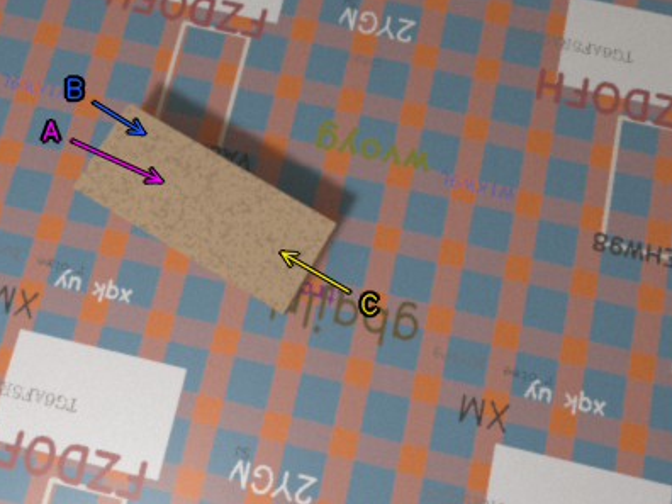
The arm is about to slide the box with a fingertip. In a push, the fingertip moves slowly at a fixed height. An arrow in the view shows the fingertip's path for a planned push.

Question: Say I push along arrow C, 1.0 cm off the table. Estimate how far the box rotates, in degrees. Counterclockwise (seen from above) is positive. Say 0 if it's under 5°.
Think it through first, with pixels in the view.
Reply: The push goes from (349, 291) to (282, 253).
In the view, it goes mostly left.
The center of mass is at (207, 209).
The push's line passes through the center of mass.
Pushing left, through the center of mass, slides it with almost no turn.
Answer: 0
